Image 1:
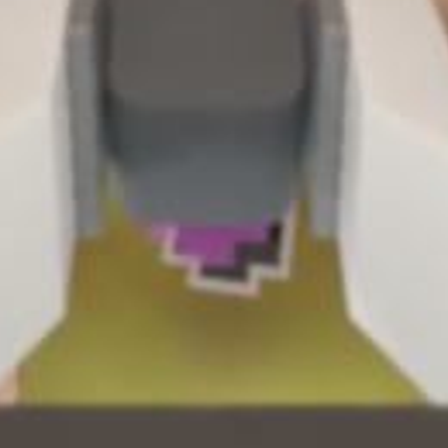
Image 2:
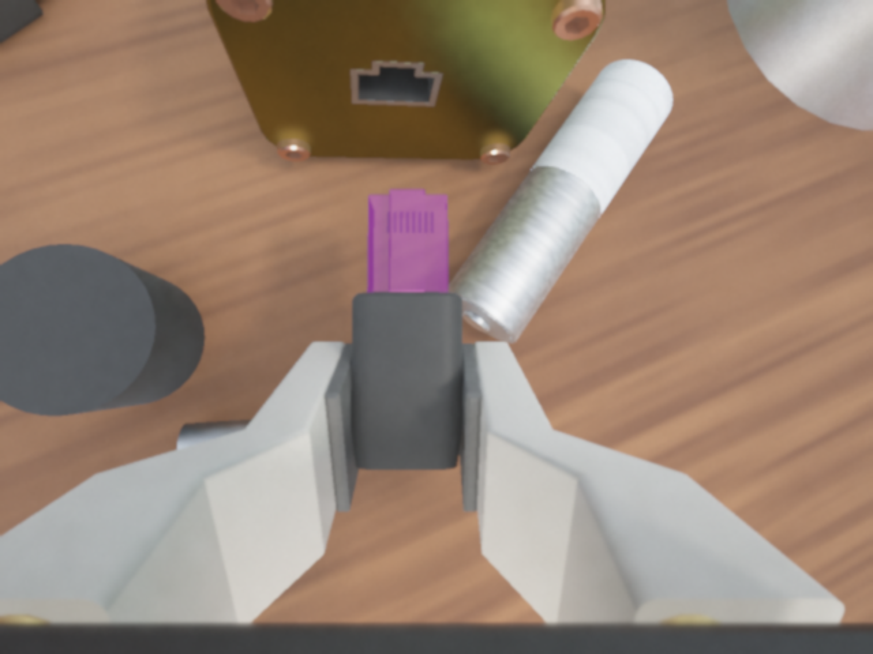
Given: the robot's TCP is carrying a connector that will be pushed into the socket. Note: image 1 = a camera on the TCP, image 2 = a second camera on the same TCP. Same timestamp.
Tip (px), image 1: [206, 207]
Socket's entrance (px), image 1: [230, 228]
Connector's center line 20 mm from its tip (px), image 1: [206, 130]
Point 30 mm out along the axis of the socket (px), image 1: [219, 128]
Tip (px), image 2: [409, 201]
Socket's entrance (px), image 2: [395, 88]
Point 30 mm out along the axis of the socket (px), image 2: [403, 265]
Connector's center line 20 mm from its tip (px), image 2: [408, 331]
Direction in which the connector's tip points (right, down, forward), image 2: [0.00, -1.00, 0.09]
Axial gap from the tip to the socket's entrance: 2.1 cm
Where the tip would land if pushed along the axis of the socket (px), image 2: [403, 71]
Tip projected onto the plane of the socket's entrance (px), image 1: [215, 269]
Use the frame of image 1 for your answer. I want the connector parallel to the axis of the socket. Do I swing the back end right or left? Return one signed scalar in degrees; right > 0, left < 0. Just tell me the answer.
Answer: -2.8
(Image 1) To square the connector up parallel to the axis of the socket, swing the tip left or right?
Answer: Right
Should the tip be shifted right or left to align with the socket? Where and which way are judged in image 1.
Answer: Right
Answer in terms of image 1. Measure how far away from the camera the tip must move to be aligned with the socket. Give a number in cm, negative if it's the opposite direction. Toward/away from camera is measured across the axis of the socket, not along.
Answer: 0.4
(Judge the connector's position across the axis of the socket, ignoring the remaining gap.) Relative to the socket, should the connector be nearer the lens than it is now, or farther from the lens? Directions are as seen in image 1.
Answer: Farther
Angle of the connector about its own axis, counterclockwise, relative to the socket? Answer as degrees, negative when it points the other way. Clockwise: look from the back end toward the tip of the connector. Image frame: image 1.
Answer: 8.4
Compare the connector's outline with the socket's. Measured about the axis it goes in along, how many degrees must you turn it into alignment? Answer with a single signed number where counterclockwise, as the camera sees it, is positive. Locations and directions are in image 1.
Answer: -8.4 degrees
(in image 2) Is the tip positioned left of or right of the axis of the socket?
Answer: Right
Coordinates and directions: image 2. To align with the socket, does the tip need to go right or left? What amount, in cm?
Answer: 0.1 cm left
